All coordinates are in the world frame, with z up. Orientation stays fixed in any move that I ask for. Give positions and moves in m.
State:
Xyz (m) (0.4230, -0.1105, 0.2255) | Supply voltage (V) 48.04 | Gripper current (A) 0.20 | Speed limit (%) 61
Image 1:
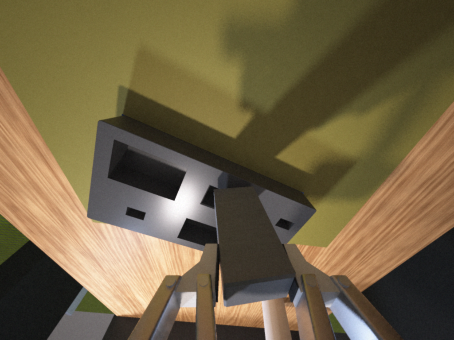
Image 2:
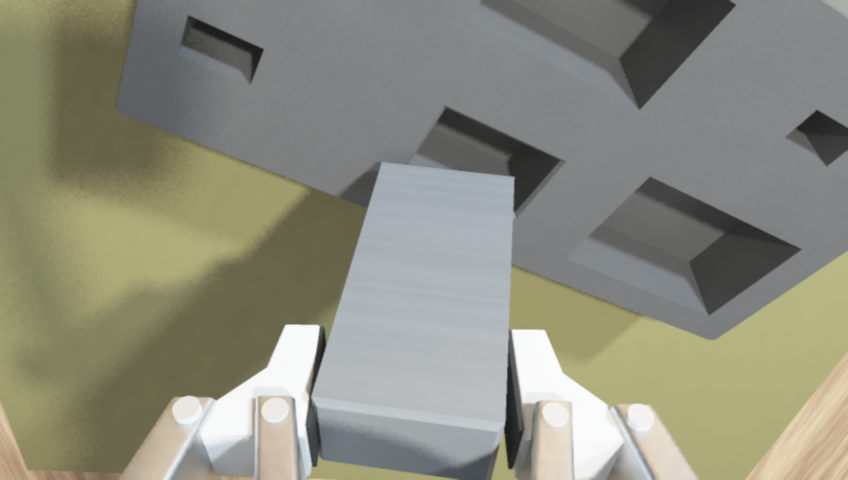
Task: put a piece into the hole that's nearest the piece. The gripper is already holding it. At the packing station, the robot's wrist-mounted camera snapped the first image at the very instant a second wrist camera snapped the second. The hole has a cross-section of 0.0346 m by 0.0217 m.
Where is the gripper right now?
(0.4230, -0.1105, 0.2255)
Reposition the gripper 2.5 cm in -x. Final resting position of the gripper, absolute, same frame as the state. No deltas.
(0.3980, -0.1105, 0.2255)
